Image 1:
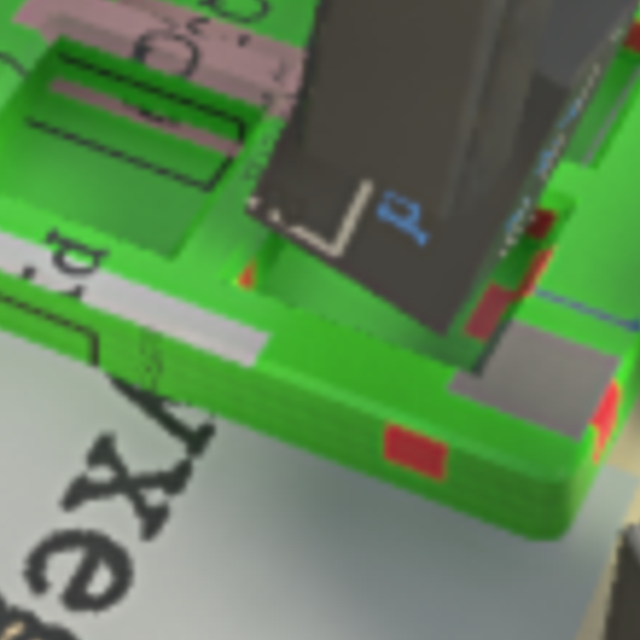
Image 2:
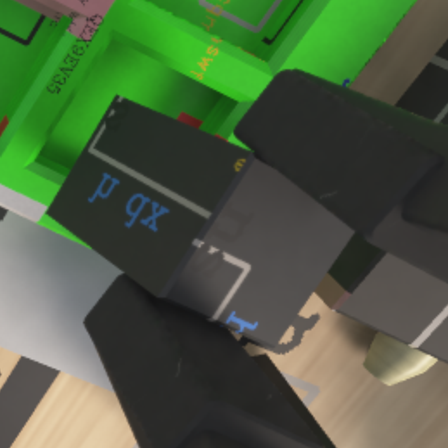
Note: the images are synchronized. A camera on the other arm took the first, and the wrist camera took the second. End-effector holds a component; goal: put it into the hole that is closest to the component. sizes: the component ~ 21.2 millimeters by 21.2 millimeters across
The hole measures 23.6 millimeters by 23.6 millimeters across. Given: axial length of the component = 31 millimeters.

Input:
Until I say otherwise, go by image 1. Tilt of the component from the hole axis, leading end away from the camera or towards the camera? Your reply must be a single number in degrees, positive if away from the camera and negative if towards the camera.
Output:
-5.2
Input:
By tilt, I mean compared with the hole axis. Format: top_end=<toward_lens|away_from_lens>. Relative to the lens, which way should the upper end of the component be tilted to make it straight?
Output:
top_end=toward_lens
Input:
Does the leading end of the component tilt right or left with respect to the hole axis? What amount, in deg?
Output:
16.1 degrees left
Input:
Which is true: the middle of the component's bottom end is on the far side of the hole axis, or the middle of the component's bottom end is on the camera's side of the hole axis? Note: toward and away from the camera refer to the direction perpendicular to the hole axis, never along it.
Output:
Camera's side
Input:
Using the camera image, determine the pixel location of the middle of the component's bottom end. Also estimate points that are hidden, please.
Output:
(385, 223)
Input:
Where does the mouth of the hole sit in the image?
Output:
(400, 237)
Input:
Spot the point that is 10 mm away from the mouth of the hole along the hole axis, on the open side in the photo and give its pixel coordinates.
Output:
(409, 160)
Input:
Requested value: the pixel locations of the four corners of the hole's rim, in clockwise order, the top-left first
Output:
(336, 122), (561, 202), (470, 361), (236, 272)
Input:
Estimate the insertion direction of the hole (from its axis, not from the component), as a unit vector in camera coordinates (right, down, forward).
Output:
[-0.02, 0.82, 0.57]
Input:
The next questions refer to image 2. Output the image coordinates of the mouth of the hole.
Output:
(136, 135)
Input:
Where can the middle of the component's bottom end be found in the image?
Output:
(128, 178)
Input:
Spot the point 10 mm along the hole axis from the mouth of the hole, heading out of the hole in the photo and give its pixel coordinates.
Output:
(154, 156)
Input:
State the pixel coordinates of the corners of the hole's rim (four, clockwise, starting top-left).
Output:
(114, 40), (242, 104), (155, 222), (35, 164)
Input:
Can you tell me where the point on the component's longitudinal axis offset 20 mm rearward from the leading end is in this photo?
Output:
(209, 224)
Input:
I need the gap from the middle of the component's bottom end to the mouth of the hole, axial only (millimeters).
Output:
6.7
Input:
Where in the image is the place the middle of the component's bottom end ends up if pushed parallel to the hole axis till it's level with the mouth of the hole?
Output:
(117, 163)
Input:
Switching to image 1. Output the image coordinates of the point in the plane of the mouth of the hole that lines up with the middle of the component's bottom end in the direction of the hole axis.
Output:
(379, 274)
